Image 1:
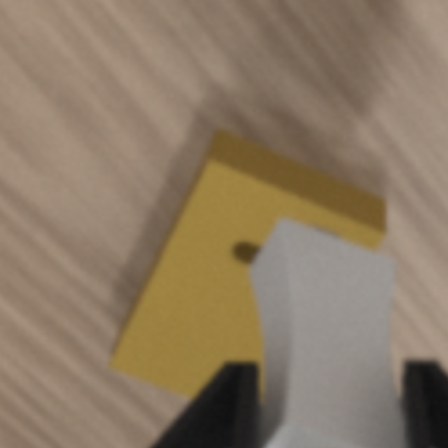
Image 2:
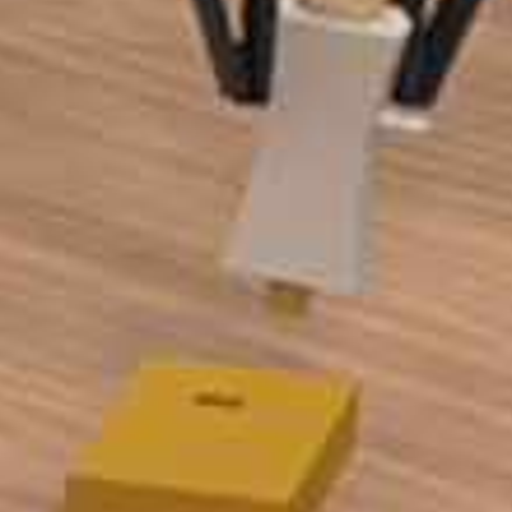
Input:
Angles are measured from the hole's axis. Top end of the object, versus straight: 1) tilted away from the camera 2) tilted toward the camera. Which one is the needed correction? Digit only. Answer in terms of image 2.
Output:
1

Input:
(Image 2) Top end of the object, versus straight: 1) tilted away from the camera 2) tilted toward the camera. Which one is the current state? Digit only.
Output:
2

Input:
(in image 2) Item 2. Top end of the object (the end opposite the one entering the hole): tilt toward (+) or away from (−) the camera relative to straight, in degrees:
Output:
3°

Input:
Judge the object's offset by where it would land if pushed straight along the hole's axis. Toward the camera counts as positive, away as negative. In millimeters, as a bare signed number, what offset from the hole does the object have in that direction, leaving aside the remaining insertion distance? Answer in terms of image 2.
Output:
-10.0

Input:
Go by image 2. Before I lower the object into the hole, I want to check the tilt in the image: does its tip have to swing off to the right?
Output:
Yes

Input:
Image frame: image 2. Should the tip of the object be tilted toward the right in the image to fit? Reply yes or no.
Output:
yes

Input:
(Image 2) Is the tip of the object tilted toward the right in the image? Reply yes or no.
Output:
no

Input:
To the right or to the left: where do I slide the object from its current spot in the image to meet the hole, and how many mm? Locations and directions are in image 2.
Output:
To the left, 6.7 mm

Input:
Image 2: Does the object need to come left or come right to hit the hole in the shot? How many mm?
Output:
Left, 6.7 mm

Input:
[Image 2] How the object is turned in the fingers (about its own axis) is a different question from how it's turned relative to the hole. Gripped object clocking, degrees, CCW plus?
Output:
-28°

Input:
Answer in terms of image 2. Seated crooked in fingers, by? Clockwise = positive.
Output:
+28°

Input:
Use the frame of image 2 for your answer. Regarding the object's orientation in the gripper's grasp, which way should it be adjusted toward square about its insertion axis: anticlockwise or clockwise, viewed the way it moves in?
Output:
Anticlockwise
